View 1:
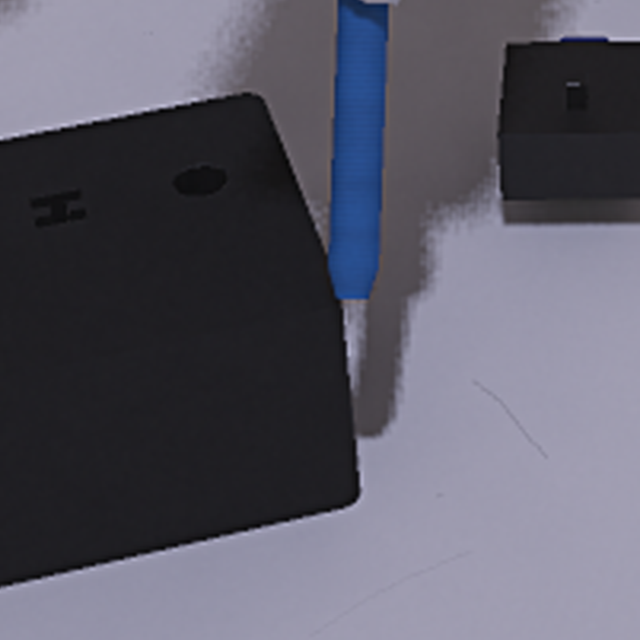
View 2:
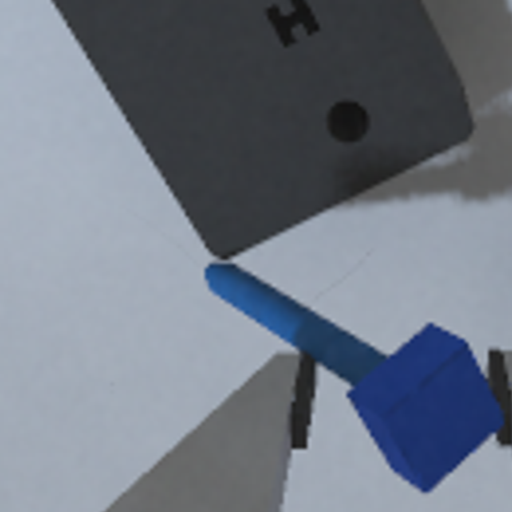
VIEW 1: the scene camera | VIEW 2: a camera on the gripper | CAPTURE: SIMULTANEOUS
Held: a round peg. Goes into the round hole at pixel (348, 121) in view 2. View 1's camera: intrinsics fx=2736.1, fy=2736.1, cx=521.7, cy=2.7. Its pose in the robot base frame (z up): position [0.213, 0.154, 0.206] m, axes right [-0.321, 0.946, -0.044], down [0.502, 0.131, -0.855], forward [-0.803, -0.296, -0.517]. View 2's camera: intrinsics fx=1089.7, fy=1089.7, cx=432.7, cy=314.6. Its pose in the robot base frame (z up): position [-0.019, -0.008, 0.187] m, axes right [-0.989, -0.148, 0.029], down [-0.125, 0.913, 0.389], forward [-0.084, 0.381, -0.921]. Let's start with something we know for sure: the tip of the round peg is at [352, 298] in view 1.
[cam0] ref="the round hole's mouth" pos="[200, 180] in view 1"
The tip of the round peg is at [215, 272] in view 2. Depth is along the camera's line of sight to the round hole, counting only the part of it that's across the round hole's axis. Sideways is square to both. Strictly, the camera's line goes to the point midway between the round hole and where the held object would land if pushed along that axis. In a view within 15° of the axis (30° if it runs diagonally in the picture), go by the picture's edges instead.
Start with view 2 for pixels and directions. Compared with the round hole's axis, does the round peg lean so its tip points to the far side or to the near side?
far side

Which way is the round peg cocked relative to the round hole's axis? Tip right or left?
left

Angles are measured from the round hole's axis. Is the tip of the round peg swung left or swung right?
It's swung left.

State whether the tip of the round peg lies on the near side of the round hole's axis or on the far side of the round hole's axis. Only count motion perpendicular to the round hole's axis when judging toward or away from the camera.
far side
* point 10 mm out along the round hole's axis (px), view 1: [191, 107]
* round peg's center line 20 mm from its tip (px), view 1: [359, 110]
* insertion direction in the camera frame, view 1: [0.04, 0.85, 0.52]
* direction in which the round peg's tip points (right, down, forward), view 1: [-0.04, 1.00, -0.03]
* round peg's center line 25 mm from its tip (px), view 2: [292, 321]
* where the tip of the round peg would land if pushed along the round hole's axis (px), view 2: [216, 270]
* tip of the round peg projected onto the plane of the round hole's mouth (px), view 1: [353, 306]
